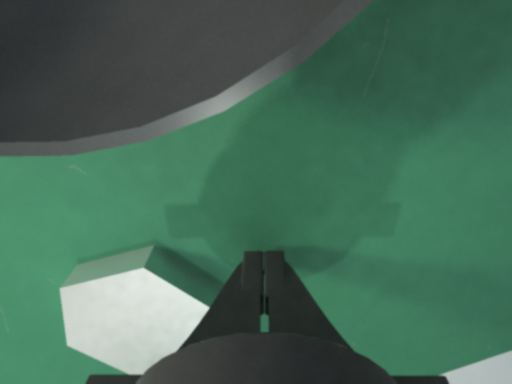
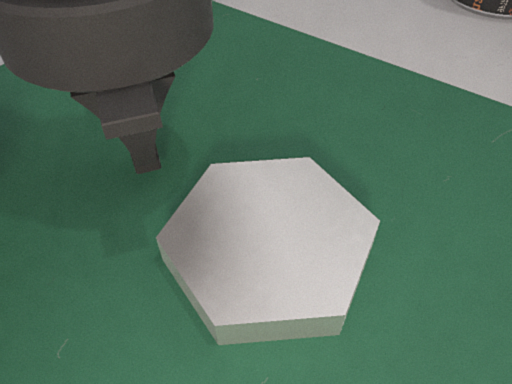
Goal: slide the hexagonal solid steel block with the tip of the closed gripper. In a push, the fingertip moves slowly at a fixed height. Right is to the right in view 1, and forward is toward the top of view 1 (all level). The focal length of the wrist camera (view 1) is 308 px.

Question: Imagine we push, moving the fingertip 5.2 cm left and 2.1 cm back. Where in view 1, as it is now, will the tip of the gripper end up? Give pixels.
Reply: [156, 291]

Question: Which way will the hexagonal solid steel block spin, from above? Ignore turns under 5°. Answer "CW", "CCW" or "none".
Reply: CCW

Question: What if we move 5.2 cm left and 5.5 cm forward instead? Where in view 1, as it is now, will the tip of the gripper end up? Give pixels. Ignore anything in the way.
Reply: [123, 144]
